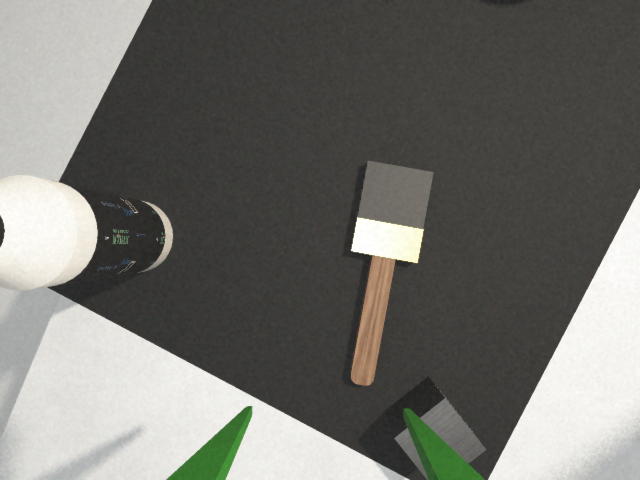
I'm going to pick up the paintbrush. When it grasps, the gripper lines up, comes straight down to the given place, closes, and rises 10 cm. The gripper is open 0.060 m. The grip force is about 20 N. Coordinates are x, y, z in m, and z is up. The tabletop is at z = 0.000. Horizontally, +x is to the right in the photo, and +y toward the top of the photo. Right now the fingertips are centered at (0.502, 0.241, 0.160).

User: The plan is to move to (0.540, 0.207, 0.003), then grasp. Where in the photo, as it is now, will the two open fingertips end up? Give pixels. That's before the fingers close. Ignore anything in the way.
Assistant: (337, 370) and (413, 371)

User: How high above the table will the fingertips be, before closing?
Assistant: 0.003 m

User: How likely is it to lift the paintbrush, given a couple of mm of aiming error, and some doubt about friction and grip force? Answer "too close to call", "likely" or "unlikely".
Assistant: likely
